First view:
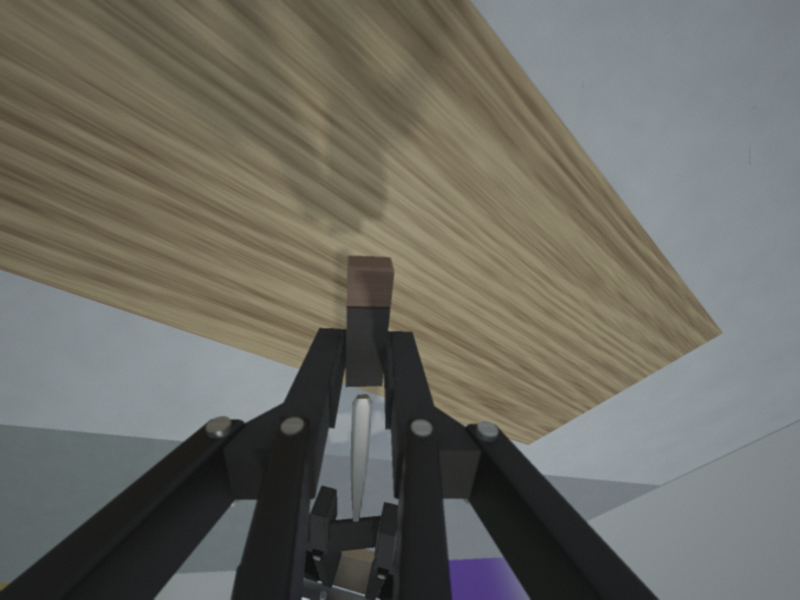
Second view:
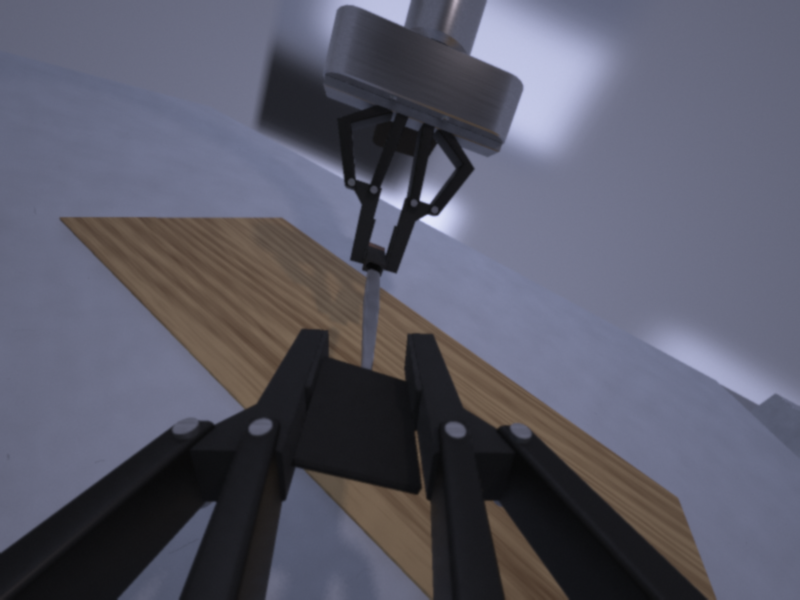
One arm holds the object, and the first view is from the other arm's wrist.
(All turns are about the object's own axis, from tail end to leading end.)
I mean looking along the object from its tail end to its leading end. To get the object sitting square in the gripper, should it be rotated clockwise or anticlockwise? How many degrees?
anticlockwise, 18.3°
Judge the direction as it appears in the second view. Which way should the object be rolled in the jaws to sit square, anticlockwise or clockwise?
anticlockwise
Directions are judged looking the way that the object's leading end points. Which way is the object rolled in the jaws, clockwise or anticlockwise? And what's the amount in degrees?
clockwise, 18.3°
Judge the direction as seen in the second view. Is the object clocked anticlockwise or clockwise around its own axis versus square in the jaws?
clockwise
